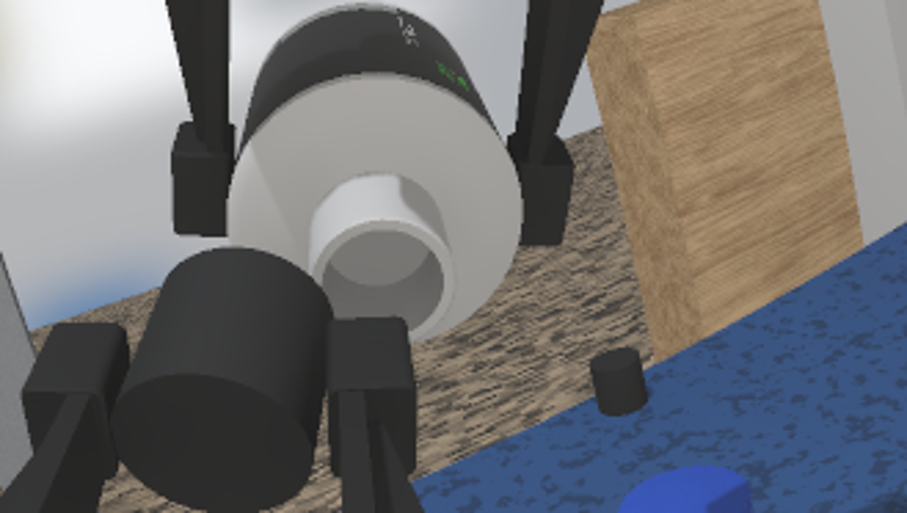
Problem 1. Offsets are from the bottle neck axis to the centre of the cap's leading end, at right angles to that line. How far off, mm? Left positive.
18 mm
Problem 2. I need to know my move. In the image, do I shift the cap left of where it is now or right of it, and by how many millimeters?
Right of it, 18 mm
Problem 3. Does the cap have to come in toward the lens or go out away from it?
in
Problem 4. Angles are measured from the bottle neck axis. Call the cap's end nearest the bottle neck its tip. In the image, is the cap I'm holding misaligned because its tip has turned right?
Yes
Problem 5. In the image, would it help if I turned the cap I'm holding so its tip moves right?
No
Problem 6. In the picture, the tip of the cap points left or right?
right
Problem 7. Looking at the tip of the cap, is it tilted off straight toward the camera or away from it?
Toward
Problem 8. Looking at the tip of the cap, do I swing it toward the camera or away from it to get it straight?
Away
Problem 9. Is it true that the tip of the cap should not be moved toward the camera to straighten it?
Yes
